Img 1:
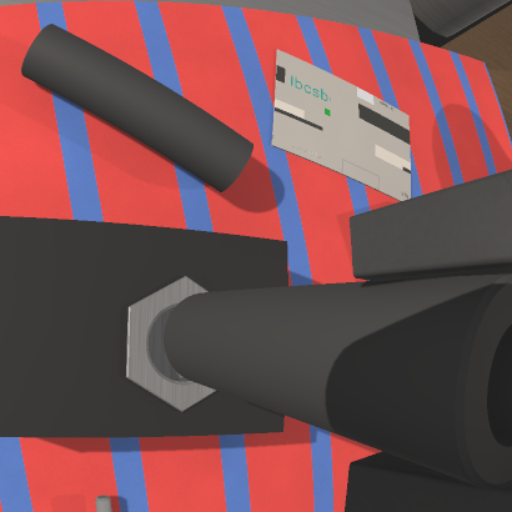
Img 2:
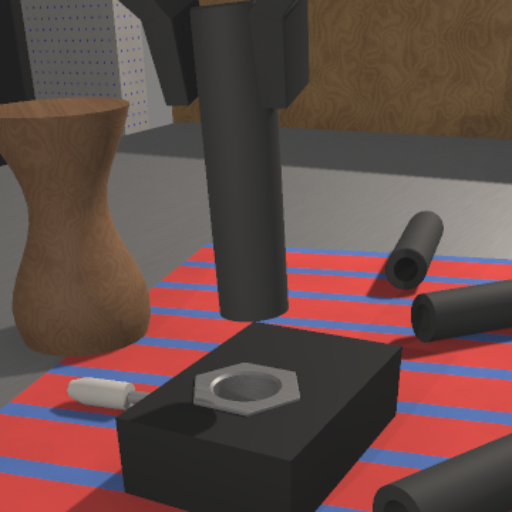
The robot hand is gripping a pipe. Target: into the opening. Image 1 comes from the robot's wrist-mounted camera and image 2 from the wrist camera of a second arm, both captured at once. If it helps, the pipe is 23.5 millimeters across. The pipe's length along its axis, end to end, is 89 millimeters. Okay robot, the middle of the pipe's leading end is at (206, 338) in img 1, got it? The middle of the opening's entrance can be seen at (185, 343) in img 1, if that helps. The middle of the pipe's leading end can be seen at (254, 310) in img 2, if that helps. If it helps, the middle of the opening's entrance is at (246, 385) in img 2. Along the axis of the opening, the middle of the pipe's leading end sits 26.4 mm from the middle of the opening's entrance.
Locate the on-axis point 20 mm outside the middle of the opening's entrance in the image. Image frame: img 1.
(211, 344)
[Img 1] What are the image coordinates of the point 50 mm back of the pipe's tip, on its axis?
(323, 354)
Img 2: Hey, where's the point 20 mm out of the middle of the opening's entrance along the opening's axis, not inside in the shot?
(244, 332)
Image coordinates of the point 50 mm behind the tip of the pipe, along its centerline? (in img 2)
(242, 151)
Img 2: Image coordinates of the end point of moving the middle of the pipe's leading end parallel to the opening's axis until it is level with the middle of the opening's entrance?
(255, 381)
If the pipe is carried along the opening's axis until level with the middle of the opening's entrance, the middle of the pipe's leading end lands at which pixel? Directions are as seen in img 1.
(171, 338)
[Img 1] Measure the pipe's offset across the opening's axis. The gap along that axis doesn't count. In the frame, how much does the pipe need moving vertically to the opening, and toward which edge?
1.6 mm, toward the bottom edge
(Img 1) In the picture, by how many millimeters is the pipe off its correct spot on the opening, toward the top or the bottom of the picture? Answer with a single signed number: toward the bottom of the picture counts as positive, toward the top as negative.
-1.6 mm
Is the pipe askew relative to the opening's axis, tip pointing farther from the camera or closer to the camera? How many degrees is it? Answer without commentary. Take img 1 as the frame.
0°
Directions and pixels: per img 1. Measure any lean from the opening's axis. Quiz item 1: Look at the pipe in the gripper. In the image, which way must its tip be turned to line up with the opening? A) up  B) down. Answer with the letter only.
B
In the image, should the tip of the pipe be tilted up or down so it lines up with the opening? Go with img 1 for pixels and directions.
down
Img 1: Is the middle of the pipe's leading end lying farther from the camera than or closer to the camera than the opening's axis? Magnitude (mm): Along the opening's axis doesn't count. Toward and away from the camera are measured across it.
closer, 4.4 mm
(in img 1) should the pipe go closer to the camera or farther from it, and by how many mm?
farther from the camera, 4.4 mm
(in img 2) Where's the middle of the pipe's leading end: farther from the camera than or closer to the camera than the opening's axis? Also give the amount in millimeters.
farther, 3.2 mm
